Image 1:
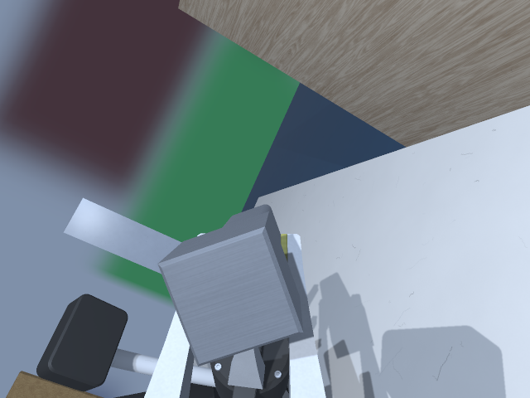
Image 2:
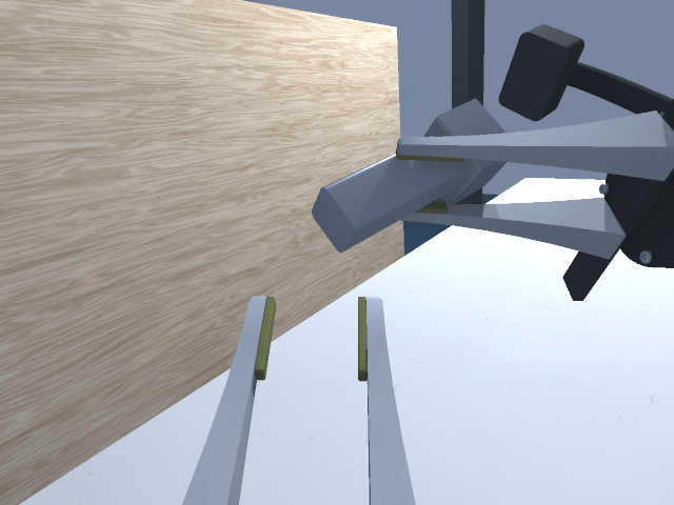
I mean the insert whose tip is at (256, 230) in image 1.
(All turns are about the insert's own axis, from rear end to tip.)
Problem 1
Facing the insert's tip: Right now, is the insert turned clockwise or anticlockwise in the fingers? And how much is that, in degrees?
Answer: clockwise, 20 degrees

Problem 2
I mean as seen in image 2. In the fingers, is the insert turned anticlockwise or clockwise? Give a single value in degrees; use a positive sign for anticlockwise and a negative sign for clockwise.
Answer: -20

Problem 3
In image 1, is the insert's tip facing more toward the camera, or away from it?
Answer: away
